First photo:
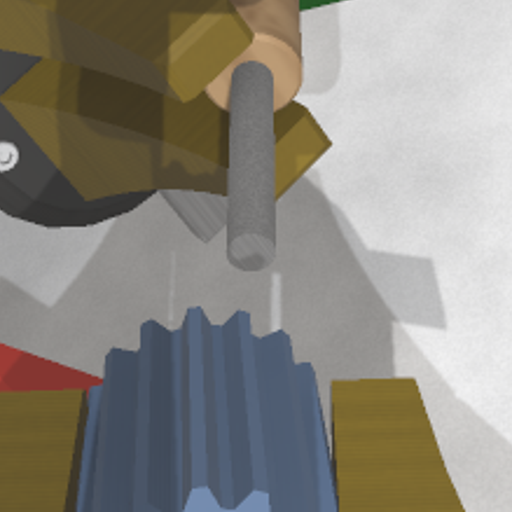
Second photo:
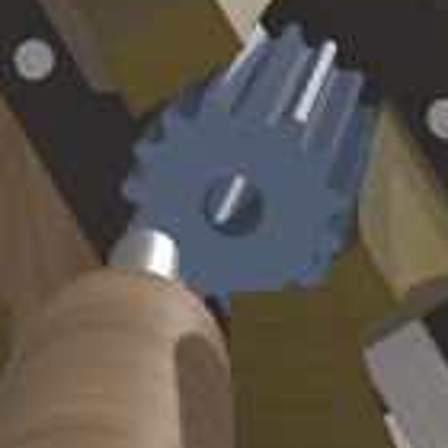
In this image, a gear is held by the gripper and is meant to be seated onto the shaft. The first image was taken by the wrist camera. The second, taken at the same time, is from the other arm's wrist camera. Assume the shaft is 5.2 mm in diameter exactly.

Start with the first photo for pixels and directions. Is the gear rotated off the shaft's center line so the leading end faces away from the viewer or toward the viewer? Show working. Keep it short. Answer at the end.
Leading end at (204, 411)
10 mm back along its center line: (207, 485)
If it were straight, that would be at (200, 510)
The difference has a component of 21.7 px toward the viewer
At about 8.4 px/mm, that's 21.7 / 8.4 = 2.6 mm
Its tail end leans asin(2.6 / 10) = 15° that way, so its leading end points away from the viewer
Answer: away
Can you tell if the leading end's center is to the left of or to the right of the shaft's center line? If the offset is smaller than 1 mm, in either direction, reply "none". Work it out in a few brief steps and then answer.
Leading end at (204, 411), shaft at (251, 252)
Gap along the axis ≈ 25.8 mm
Pushed straight on, it lands at (212, 212)
Its miss has a component of 39.1 px to the left
Scale that way ≈ 9.68 px/mm
Offset = 39.1 / 9.68 = 4.0 mm
Answer: left
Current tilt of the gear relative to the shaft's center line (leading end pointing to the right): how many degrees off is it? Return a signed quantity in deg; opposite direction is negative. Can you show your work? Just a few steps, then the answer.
Leading end at (204, 411)
10 mm back along its center line: (207, 485)
If it were straight, that would be at (200, 510)
The difference has a component of 6.7 px to the right
At about 12.61 px/mm, that's 6.7 / 12.61 = 0.5 mm
Its tail end leans asin(0.5 / 10) = 3° that way, so its leading end points to the left
Answer: -3
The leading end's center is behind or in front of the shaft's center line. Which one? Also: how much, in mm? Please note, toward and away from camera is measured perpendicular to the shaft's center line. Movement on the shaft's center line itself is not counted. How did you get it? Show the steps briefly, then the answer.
Leading end at (204, 411), shaft at (251, 252)
Gap along the axis ≈ 25.8 mm
Pushed straight on, it lands at (212, 212)
Its miss has a component of 39.7 px toward the viewer
Scale that way ≈ 7.38 px/mm
Offset = 39.7 / 7.38 = 5.4 mm
Answer: in front, 5.4 mm
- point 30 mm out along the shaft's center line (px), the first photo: (249, 494)
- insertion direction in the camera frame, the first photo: [-0.03, -0.50, 0.87]
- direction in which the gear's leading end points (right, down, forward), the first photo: [-0.09, -0.26, 0.96]
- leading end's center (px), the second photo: (233, 206)
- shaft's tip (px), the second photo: (144, 264)
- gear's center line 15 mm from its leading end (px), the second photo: (260, 149)
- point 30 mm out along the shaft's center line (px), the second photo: (158, 196)
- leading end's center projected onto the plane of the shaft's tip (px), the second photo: (235, 267)
